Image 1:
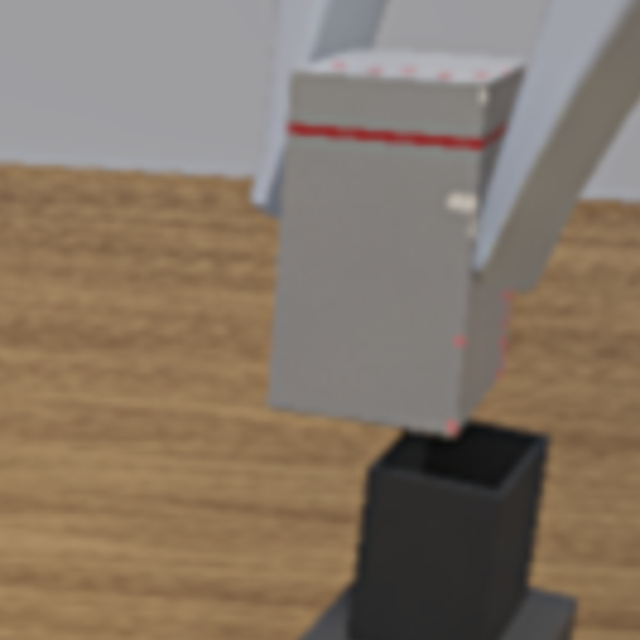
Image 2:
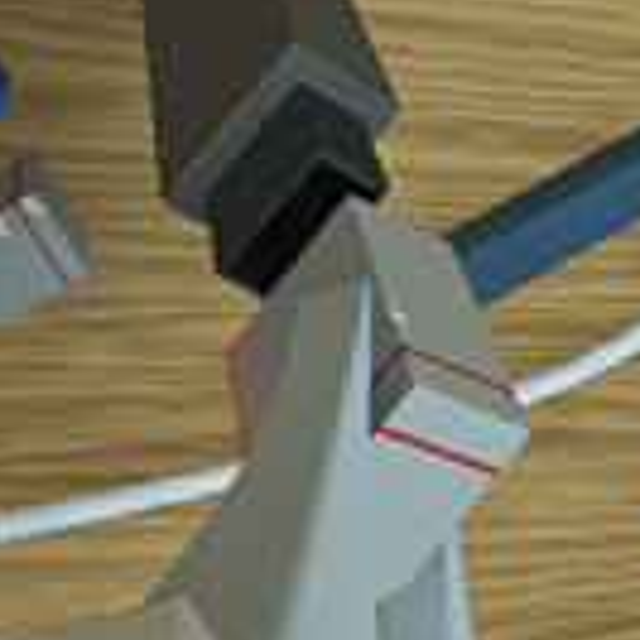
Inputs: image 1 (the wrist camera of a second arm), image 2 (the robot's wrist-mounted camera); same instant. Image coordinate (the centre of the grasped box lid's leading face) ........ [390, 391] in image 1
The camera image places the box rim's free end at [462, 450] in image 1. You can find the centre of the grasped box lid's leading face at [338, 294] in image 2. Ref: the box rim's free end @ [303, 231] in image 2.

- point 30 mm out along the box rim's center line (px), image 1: [508, 108]
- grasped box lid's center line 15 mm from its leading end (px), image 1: [404, 226]
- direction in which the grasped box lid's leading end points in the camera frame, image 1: [-0.02, 0.98, 0.21]
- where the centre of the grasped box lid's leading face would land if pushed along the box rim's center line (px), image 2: [333, 278]
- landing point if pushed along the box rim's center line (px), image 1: [386, 423]

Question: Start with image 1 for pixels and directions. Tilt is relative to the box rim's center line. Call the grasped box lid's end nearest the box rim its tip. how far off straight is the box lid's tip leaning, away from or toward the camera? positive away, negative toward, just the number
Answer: -2°

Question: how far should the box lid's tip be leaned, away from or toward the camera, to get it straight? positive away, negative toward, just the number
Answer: +2°

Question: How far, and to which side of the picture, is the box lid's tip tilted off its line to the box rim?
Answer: 2° to the right

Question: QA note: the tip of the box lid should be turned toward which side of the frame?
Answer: Left

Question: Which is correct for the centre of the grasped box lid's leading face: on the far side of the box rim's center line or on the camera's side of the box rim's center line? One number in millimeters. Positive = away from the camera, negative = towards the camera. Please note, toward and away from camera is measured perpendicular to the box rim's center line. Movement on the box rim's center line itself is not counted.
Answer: 4.9

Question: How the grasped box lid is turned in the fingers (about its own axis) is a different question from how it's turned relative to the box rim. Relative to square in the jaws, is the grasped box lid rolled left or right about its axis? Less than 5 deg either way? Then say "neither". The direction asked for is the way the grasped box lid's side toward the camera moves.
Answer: right
